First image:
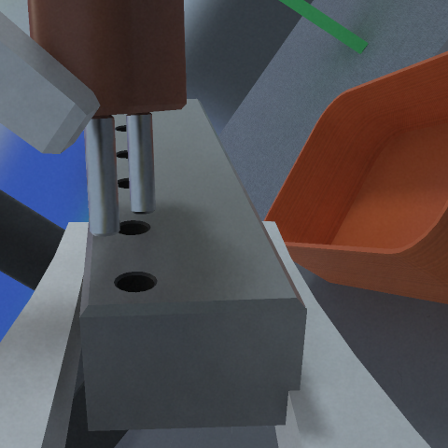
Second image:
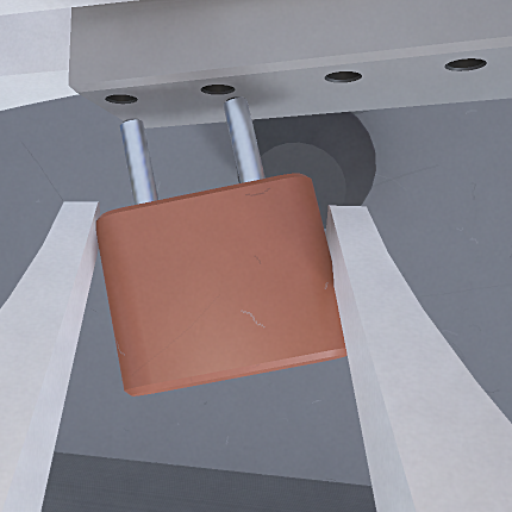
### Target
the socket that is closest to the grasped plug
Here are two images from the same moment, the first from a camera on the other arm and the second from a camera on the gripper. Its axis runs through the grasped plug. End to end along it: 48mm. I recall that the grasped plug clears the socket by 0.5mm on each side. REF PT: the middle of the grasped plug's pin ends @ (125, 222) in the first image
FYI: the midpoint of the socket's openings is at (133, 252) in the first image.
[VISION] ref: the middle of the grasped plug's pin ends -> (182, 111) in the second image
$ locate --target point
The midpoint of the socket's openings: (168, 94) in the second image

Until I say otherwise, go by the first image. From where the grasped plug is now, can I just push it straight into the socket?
No. Swing the grasped plug's back end 14° toward the viewer, pivoting on its leading end. Twist it 19° anticlockwise, as seen from its back end. Shift the grasped plug 1 mm to the right and 3 mm toward the viewer. Then push it straight in.
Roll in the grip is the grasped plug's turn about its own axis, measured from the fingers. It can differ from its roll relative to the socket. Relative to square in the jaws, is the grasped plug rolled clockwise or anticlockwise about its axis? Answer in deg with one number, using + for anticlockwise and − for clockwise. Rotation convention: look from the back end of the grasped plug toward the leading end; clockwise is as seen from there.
1
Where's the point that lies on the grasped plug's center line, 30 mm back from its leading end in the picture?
(116, 25)
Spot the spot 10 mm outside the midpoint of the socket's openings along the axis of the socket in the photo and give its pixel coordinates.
(131, 192)
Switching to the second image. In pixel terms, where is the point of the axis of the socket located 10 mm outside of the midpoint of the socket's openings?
(167, 147)
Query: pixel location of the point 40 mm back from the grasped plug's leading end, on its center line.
(229, 330)
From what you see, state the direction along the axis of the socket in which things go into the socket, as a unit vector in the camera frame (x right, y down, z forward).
[0.03, -0.99, 0.15]
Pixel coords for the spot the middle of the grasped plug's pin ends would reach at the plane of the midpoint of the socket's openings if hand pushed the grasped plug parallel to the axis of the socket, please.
(182, 91)
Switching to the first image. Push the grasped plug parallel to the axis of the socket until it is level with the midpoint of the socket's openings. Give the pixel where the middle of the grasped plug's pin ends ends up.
(126, 243)
